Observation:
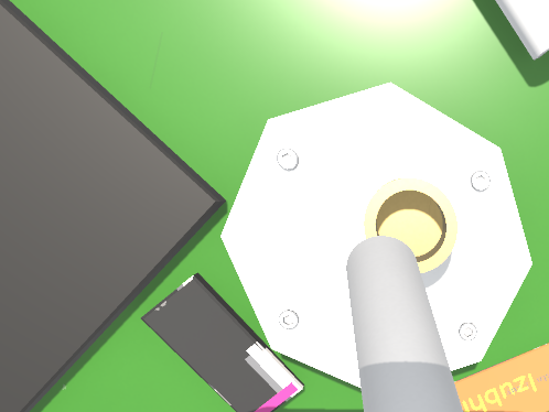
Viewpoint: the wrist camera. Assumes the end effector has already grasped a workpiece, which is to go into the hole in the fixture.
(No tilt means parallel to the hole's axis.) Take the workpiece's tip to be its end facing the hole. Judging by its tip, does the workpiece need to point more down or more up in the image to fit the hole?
down

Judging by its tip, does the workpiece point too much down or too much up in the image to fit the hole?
up

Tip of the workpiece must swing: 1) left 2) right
2

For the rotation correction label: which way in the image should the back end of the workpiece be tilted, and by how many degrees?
Left, 5°

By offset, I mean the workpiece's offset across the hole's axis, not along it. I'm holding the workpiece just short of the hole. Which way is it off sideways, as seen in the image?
Left.

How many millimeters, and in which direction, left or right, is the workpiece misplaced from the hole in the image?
6 mm, left

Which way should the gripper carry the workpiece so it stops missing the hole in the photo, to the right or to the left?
It should carry it to the right.

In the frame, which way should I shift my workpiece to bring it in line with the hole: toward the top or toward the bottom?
top

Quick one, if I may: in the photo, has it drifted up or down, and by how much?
Down, 7 mm

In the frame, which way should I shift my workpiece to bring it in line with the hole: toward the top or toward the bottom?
top
